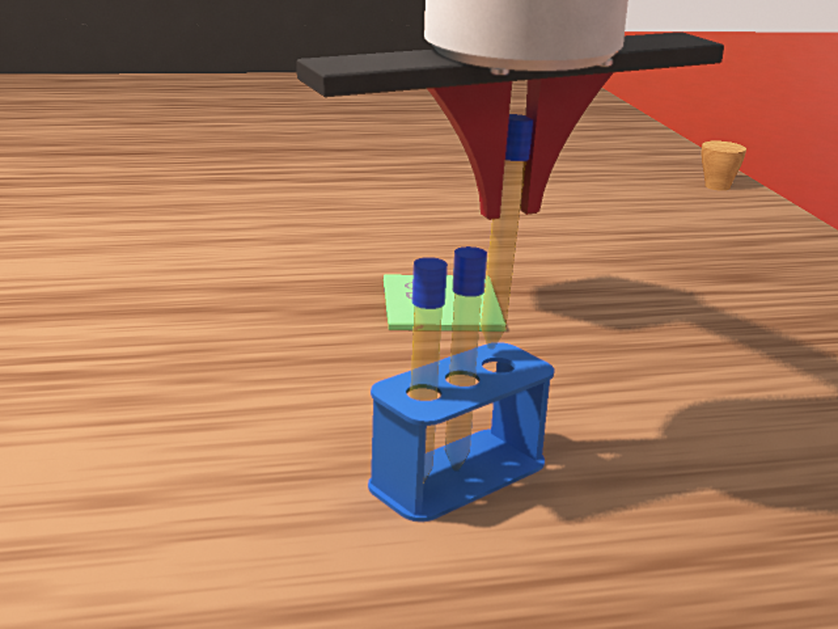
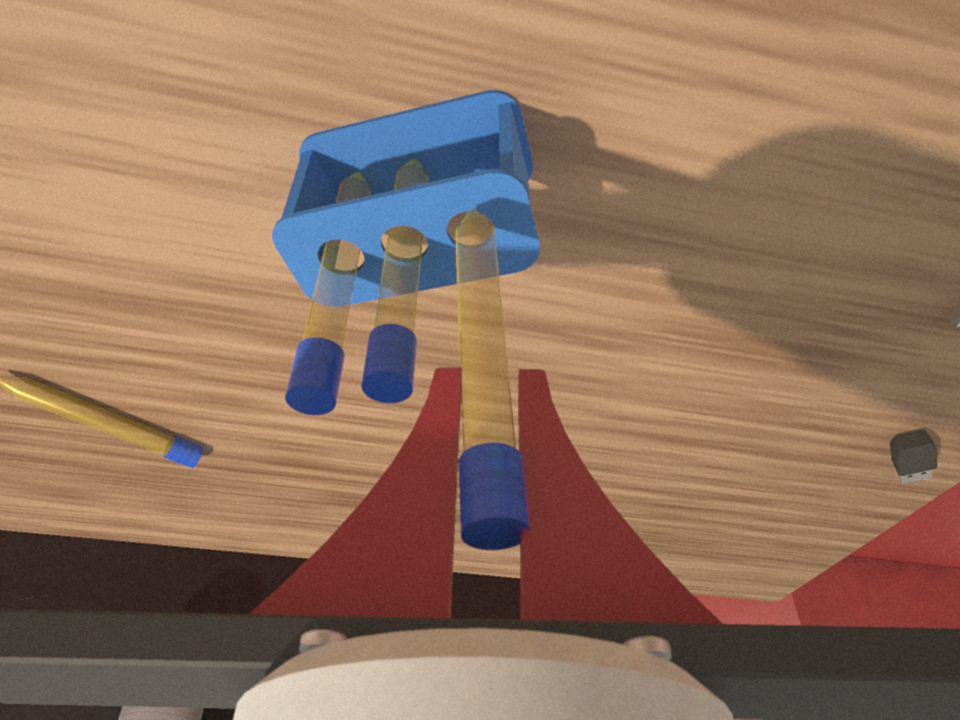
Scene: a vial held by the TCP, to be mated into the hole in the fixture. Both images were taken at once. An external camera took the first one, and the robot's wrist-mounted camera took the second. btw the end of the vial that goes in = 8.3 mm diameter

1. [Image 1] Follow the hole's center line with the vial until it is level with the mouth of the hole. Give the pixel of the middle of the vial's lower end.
[490, 355]
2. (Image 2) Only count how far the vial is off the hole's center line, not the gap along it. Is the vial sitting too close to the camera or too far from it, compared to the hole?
Too close
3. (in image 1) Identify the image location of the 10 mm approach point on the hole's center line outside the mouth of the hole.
[500, 337]
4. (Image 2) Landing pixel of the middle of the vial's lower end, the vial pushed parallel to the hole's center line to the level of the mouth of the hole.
[473, 205]
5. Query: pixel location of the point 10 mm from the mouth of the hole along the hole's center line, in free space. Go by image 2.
[469, 259]
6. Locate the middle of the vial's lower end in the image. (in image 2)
[473, 212]
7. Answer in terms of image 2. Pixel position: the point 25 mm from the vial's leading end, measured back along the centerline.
[478, 289]
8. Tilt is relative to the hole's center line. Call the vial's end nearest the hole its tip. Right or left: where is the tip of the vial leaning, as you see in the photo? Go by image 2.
left
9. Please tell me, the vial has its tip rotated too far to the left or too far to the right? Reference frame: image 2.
Too far to the left.
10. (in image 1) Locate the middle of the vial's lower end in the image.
[490, 348]
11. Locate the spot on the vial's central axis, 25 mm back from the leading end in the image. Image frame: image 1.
[499, 277]
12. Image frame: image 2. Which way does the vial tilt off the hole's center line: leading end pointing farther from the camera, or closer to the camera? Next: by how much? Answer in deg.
1° farther
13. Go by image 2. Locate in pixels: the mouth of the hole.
[470, 230]
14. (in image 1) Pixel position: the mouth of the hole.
[498, 365]
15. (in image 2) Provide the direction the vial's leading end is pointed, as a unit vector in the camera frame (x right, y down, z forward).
[-0.05, -0.74, 0.67]
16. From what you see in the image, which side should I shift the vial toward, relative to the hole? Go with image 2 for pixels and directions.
The left
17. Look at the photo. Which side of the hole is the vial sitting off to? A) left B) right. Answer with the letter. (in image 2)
B
